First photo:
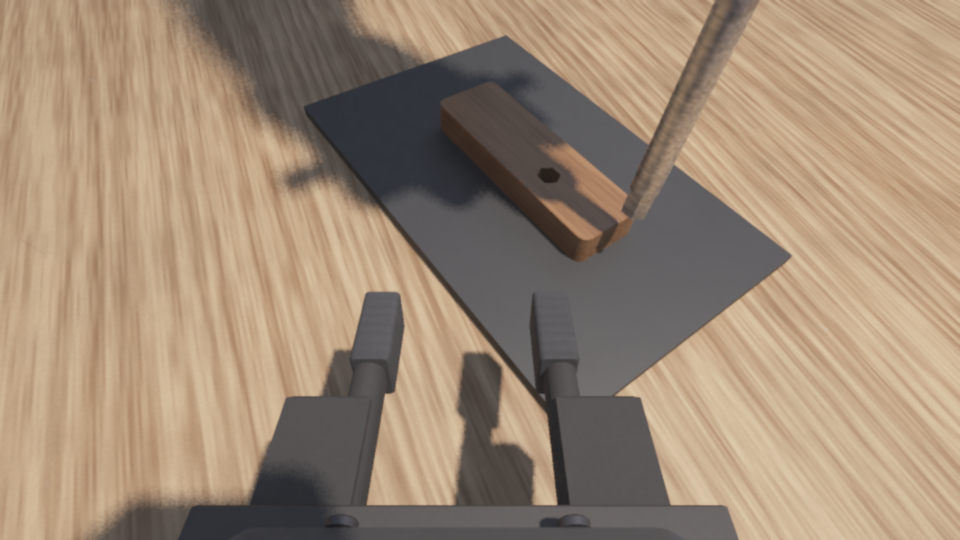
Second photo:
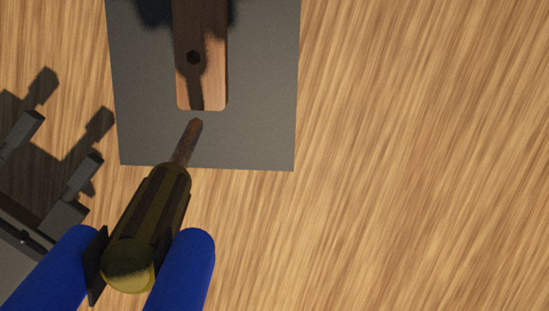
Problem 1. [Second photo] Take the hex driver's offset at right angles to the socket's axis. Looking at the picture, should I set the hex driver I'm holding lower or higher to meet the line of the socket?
higher
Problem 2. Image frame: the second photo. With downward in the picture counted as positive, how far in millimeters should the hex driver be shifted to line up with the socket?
-36.4 mm
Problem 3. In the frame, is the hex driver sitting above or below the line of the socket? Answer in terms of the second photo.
Below
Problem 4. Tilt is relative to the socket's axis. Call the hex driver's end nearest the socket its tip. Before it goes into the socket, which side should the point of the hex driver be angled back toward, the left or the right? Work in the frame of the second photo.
It should be angled back toward the right.
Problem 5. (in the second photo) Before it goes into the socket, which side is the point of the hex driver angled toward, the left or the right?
It's angled toward the left.
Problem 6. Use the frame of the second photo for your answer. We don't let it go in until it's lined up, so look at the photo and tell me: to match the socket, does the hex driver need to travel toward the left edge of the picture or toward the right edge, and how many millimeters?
Toward the left edge, 1.8 mm
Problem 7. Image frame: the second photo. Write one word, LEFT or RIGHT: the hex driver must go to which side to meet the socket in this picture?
LEFT
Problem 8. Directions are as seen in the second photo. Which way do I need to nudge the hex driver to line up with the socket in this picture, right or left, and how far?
Left, 1.8 mm
